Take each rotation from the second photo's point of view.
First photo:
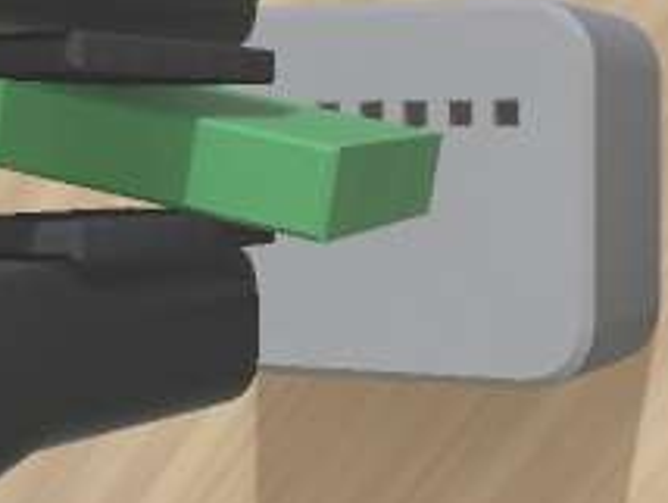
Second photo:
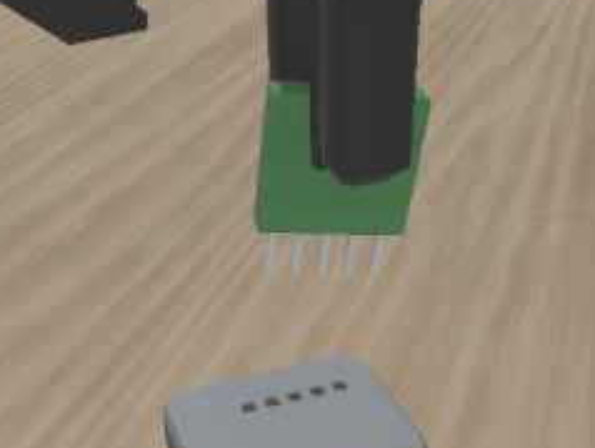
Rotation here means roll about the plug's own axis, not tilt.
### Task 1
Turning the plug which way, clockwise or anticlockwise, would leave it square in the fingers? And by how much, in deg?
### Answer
Anticlockwise, 12°
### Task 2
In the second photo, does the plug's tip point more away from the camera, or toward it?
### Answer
Away
